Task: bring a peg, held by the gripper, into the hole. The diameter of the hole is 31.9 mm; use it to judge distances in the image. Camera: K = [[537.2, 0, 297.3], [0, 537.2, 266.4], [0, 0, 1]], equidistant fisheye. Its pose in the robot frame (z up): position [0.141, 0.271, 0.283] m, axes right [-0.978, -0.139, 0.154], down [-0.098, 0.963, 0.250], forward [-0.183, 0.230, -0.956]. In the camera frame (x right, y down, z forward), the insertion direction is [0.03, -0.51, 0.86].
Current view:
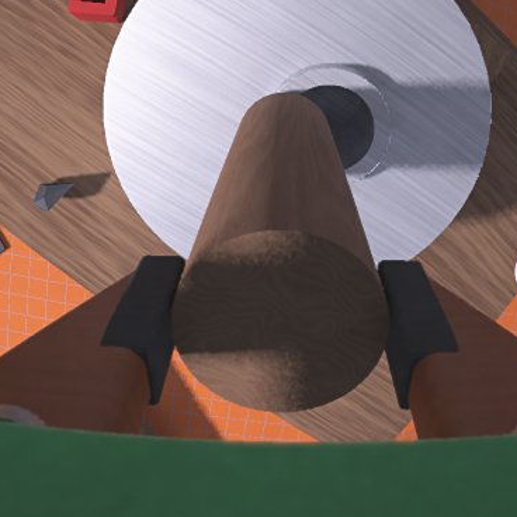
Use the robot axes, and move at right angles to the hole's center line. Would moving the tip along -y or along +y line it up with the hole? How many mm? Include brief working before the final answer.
Move right ≈ 15.0 mm, along [-0.98, -0.10, 0.17]
Move farther from the camera ≈ -2.3 mm, along [-0.14, 0.95, -0.28]
y: 15.0 × -0.1 + -2.3 × 0.95 = -3.7 mm
So: 3.7 mm -y
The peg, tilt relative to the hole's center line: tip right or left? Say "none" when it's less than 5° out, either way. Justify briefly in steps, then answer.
Tip at (284, 137)
50 mm back along its center line: (283, 184)
If it were straight, that would be at (274, 195)
The difference has a component of 8.7 px right
At about 3.97 px/mm, that's 8.7 / 3.97 = 2.2 mm
Its tail end leans asin(2.2 / 50) = 3° that way, so its tip points left
So: none
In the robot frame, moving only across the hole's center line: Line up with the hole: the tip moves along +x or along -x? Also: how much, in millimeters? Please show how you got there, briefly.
Move right ≈ 15.0 mm, along [-0.98, -0.10, 0.17]
Move farther from the camera ≈ -2.3 mm, along [-0.14, 0.95, -0.28]
x: 15.0 × -0.98 + -2.3 × -0.14 = -14.4 mm
So: 14.4 mm -x
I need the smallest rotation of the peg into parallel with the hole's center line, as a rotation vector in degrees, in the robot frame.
[-4, 2, 0]
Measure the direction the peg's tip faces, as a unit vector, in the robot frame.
[-0.10, -0.24, -0.97]
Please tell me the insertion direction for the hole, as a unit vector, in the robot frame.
[-0.13, -0.30, -0.94]
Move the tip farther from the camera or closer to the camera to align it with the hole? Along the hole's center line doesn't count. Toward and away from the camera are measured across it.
closer
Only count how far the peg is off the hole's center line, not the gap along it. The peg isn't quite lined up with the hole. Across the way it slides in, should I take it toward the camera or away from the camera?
toward
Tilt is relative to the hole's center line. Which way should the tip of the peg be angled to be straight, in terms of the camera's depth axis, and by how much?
Toward the camera, 4°
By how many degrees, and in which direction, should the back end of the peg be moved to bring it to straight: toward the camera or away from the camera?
4°, away from the camera
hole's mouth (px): (328, 129)
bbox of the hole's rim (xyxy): [282, 84, 374, 172]
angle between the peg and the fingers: 0°
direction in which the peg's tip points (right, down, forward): [-0.02, -0.46, 0.89]
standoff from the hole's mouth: 4.3 mm
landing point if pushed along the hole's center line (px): (284, 133)
